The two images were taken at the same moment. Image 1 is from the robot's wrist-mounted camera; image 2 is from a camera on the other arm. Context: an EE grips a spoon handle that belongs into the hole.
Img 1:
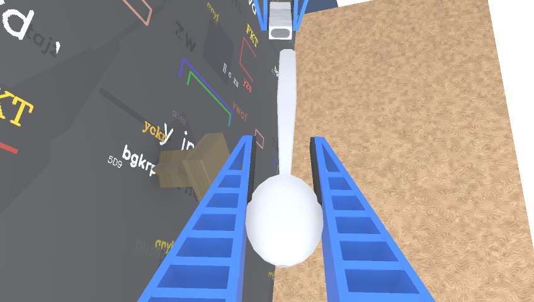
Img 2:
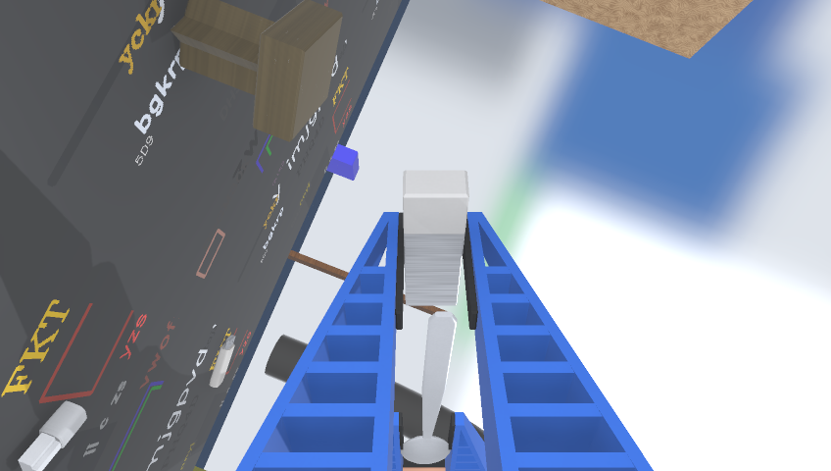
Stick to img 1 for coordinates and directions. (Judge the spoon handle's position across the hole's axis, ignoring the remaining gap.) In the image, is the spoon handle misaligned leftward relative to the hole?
No

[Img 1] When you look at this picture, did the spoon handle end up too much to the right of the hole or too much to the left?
right

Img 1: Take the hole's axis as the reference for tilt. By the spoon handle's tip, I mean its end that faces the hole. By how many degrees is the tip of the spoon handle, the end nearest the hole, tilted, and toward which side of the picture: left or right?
2° to the right

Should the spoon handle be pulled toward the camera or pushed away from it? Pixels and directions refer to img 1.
pulled

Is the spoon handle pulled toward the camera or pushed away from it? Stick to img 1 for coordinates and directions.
pushed
